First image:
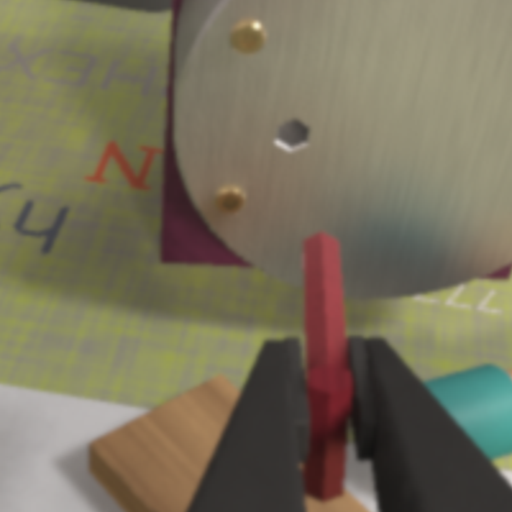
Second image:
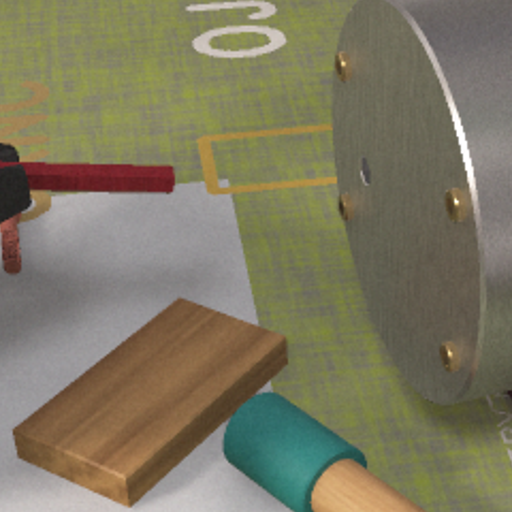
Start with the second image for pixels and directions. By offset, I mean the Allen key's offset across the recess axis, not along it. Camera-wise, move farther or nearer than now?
Farther
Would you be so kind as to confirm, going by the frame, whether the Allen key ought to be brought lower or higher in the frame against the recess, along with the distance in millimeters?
Lower, 6 mm
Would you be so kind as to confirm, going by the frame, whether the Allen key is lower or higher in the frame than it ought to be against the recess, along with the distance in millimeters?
Higher, 6 mm
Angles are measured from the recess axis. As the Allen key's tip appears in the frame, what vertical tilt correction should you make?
Tip tilted up
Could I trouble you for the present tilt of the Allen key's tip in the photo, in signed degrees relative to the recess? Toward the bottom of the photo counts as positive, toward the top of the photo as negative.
+11°
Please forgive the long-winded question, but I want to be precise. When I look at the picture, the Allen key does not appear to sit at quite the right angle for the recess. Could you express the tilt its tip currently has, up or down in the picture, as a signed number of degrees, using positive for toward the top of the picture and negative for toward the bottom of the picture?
-11°
